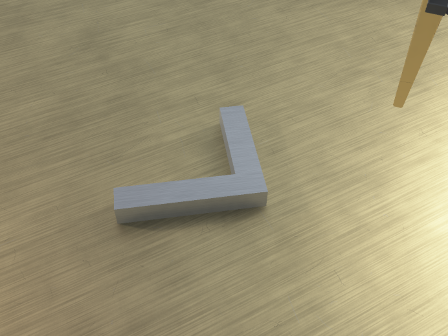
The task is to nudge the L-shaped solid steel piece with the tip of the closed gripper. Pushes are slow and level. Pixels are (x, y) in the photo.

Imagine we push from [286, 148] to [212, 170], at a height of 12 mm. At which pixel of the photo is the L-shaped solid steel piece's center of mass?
[212, 174]

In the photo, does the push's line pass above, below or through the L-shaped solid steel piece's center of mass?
Through it

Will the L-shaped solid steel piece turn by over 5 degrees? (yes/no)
no
